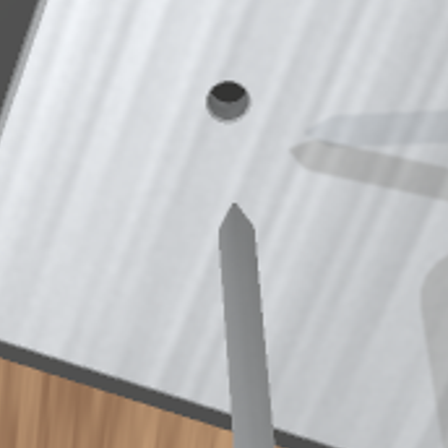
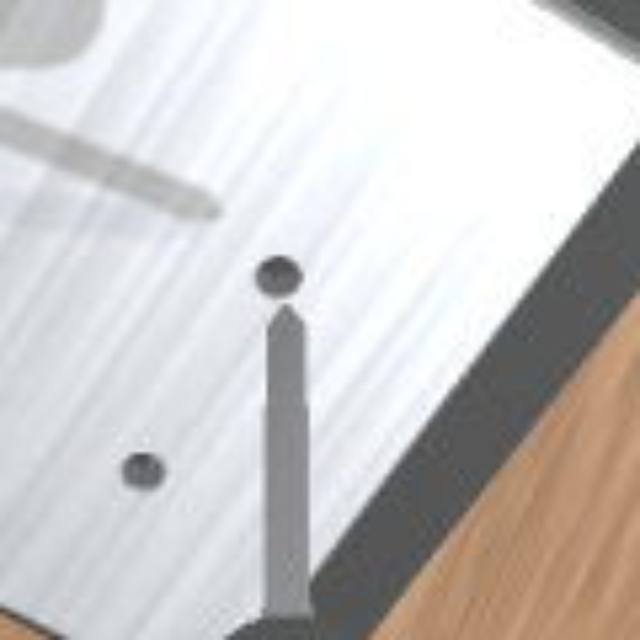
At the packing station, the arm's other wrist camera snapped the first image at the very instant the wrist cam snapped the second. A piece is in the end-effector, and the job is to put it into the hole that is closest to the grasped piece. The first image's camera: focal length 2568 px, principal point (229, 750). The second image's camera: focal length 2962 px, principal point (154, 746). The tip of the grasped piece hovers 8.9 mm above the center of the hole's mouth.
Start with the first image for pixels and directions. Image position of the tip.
(234, 204)

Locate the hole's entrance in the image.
(228, 102)

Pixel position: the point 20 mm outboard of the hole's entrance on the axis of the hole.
(227, 248)

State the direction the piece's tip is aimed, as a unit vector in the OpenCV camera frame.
[-0.04, -0.66, 0.75]

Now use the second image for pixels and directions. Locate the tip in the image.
(286, 305)

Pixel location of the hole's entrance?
(278, 277)

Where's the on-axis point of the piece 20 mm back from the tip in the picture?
(286, 468)

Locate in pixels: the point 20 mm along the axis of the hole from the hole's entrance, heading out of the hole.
(288, 446)

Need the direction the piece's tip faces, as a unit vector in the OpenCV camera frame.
[0.04, -0.55, 0.84]

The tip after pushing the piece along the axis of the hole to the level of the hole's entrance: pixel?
(282, 235)

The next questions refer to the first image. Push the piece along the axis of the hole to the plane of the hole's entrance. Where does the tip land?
(234, 142)

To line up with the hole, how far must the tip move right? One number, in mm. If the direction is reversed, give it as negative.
-0.4

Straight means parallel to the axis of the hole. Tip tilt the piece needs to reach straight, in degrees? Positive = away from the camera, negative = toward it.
+3°

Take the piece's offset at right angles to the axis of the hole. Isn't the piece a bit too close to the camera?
No

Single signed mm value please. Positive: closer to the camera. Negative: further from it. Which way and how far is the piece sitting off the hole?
-2.8

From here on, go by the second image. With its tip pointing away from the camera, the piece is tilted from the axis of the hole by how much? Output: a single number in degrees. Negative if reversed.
3

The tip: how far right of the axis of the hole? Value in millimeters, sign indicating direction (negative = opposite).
0.4
